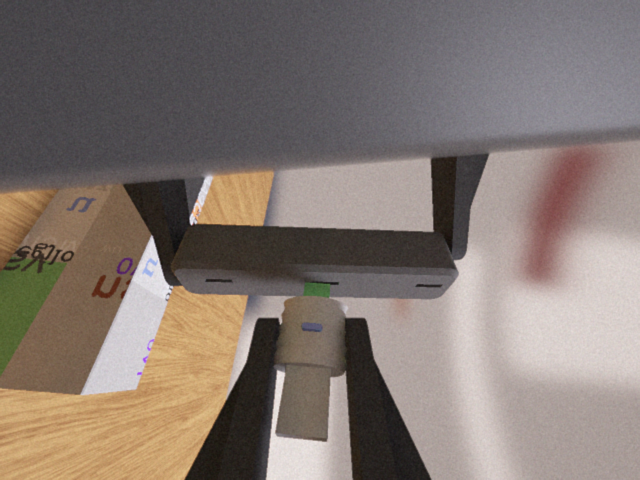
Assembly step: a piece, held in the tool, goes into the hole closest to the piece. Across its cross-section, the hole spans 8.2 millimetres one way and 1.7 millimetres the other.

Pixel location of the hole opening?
(325, 283)
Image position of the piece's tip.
(317, 284)
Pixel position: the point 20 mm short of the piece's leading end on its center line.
(310, 351)
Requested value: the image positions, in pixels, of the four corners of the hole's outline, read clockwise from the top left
(312, 281), (339, 282), (338, 285), (312, 284)
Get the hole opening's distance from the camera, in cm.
7.9 cm
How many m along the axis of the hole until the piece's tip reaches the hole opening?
0.0005 m
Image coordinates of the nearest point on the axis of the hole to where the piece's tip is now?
(325, 284)
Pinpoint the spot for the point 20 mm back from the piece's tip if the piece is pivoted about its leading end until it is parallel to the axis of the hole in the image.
(317, 354)
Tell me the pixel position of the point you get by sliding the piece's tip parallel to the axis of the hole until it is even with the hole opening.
(317, 283)
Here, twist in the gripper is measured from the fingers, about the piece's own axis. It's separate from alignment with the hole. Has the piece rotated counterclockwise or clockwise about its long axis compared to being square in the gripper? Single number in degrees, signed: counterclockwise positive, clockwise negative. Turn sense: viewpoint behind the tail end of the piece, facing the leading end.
0
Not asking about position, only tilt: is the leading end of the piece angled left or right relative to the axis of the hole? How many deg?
5° right
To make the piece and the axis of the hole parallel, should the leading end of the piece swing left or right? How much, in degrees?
5° left
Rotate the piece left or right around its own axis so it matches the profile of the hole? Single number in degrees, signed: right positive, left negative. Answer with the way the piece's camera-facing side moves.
3
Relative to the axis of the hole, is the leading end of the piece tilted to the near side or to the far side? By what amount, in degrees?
5° to the far side
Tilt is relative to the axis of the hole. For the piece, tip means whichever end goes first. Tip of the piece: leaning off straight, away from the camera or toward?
Away
